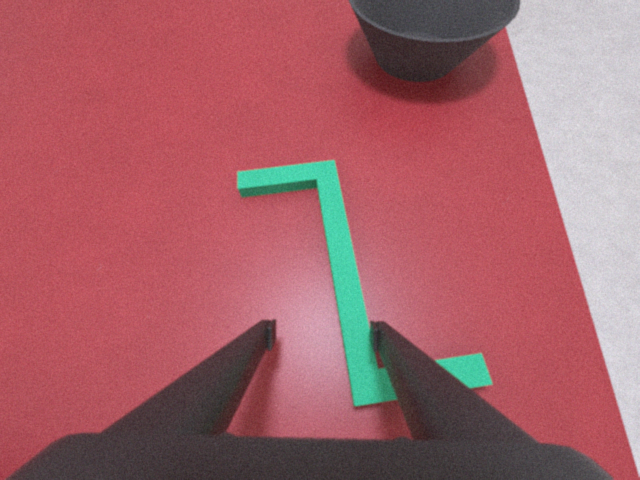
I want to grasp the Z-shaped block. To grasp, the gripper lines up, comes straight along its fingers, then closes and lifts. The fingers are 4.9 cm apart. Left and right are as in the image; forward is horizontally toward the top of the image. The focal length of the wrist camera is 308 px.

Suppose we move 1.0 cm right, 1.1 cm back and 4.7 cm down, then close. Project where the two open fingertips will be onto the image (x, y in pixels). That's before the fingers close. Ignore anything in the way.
[301, 361] and [377, 362]

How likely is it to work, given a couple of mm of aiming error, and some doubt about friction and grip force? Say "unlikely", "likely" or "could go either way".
unlikely

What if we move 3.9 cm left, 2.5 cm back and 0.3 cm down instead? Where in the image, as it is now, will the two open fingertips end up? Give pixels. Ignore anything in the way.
[197, 381] and [294, 383]
